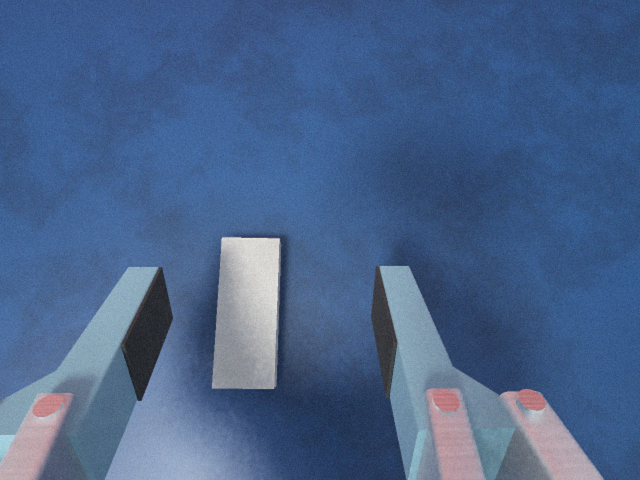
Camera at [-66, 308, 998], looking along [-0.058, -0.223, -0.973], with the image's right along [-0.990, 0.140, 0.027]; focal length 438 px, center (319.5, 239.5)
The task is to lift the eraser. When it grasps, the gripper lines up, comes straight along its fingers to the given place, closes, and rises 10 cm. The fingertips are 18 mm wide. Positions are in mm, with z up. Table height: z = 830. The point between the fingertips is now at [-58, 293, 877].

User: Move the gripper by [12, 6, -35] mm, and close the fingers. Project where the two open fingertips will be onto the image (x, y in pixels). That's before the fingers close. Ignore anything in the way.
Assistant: [165, 326] and [327, 325]

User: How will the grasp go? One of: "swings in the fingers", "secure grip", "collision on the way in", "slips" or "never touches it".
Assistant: secure grip

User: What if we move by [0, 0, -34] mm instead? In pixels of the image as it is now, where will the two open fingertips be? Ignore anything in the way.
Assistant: [198, 304] and [359, 303]

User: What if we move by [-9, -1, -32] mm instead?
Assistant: [221, 296] and [383, 296]

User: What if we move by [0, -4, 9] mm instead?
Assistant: [156, 274] and [375, 273]
